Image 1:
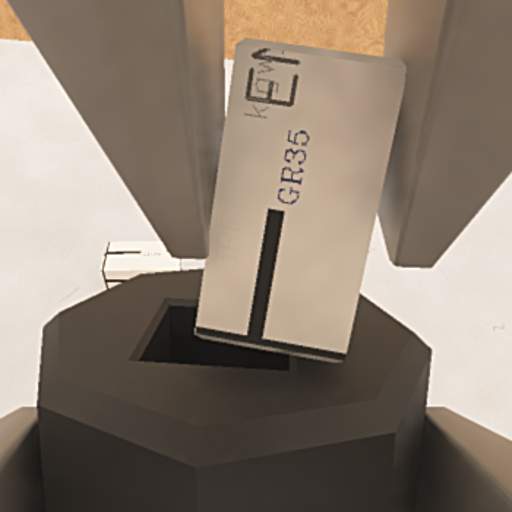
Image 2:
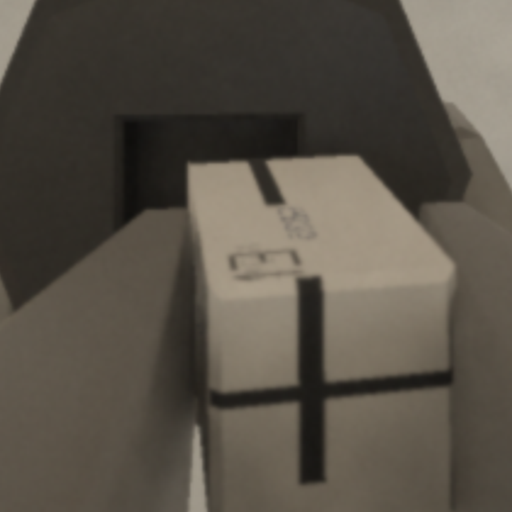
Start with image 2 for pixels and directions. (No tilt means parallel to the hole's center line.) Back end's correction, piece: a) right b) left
b

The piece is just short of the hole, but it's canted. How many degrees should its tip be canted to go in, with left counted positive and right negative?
-8°

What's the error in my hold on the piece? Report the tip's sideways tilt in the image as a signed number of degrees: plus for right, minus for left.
-8°

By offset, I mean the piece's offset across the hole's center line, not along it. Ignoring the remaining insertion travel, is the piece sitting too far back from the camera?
Yes.

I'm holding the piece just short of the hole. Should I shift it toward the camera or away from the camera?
I should shift it toward the camera.

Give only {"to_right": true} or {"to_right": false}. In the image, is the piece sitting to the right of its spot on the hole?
{"to_right": true}

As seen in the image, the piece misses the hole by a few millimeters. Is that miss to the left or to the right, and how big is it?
To the right, 5.8 mm
